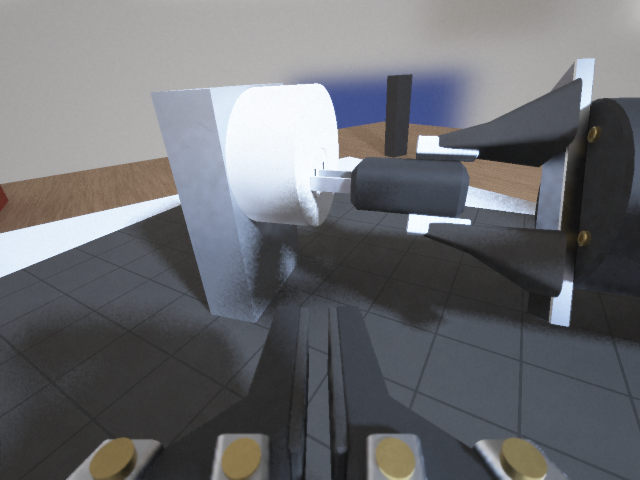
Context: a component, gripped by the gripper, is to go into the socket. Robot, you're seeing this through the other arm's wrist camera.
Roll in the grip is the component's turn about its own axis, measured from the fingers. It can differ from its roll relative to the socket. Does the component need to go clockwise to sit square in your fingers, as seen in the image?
Yes
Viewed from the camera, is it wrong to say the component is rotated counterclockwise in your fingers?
No
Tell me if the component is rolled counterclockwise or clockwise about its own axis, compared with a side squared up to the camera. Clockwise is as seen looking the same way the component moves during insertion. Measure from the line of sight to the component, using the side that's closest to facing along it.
Counterclockwise
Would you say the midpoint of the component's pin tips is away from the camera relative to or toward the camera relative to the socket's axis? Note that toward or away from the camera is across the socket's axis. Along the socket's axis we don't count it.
Toward
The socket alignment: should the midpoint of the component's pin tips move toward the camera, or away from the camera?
Away
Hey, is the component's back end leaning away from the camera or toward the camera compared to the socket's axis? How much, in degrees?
0 degrees
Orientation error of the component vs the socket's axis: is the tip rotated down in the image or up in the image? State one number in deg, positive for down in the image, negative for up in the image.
-1
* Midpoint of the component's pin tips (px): [315, 179]
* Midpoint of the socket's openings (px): [319, 172]
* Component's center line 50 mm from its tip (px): [429, 187]
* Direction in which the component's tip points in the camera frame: [-0.95, -0.12, 0.29]
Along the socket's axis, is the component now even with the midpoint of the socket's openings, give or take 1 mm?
Yes
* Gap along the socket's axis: 0.2 mm
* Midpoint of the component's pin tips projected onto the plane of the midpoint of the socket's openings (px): [315, 179]
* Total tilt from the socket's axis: 1 degree
